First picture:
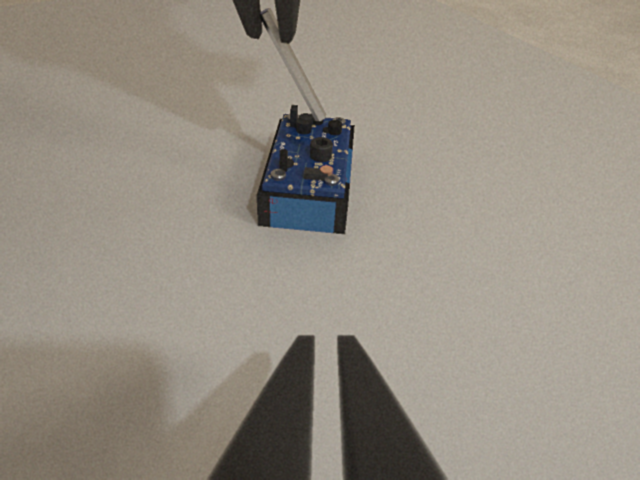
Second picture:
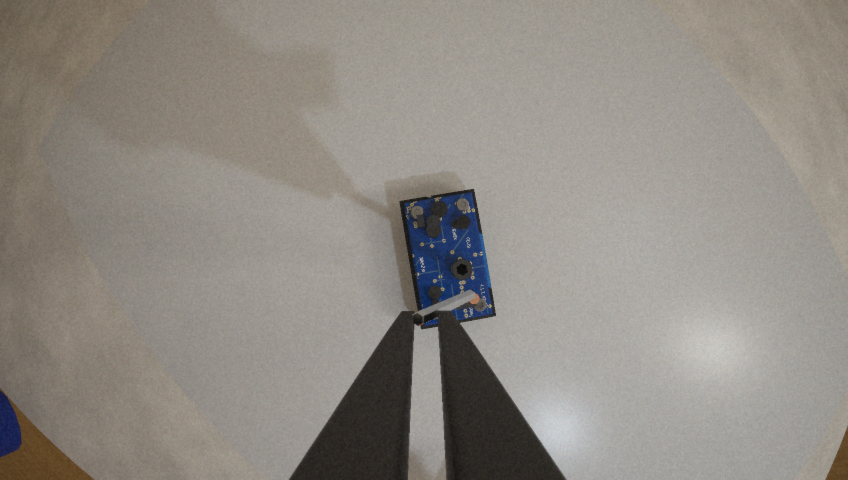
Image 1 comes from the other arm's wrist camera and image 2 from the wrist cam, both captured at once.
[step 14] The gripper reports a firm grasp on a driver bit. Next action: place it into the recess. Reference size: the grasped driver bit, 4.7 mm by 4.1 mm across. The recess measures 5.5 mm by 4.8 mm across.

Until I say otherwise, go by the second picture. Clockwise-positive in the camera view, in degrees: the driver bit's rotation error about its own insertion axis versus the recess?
9°
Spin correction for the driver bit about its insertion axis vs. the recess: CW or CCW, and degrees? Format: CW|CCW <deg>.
CCW 9
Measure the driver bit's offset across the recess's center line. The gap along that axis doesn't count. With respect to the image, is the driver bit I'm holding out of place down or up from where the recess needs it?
down
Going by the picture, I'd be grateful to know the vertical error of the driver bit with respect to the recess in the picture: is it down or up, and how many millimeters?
Down, 10.0 mm
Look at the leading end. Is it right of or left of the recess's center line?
Right
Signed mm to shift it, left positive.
1.7 mm
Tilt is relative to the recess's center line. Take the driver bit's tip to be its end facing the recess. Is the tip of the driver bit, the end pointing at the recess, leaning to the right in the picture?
Yes
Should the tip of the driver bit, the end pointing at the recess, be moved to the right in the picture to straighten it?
No
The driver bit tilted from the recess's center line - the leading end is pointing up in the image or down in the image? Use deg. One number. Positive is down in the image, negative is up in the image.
-6
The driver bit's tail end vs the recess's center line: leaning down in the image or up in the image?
Down
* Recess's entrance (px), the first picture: (321, 142)
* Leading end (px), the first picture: (321, 118)
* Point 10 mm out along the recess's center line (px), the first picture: (322, 120)
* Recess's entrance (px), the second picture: (462, 269)
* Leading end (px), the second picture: (470, 295)
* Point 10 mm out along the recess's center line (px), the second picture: (464, 269)
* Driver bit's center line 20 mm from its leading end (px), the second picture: (449, 304)
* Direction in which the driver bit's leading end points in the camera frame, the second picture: [0.48, -0.05, 0.88]
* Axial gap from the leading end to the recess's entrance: 16.6 mm
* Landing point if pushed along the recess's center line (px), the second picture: (466, 292)
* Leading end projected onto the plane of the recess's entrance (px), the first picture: (319, 155)
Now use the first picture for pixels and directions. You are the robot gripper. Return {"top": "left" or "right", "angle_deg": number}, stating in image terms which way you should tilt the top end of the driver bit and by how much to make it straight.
{"top": "right", "angle_deg": 29}
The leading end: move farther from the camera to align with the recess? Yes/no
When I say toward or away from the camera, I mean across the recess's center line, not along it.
Yes
